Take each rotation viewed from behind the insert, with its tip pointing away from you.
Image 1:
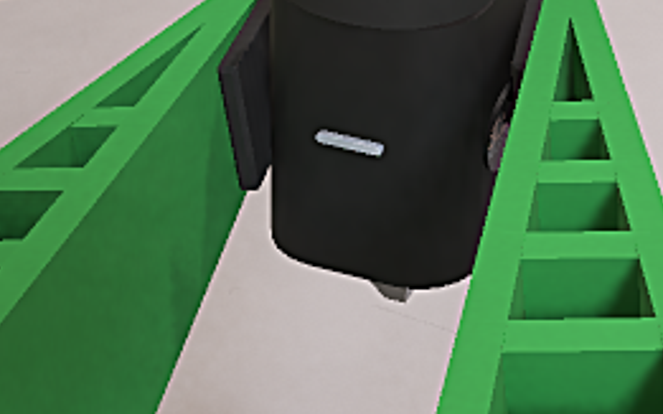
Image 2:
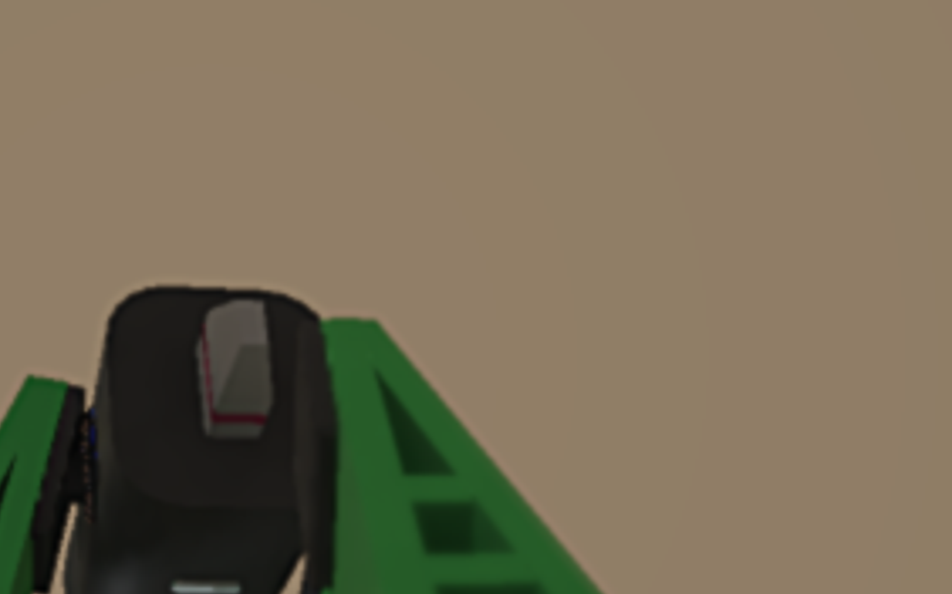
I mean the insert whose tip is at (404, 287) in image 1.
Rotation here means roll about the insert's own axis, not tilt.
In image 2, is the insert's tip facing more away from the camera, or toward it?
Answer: toward

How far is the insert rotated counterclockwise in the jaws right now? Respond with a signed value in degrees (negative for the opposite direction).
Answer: -14
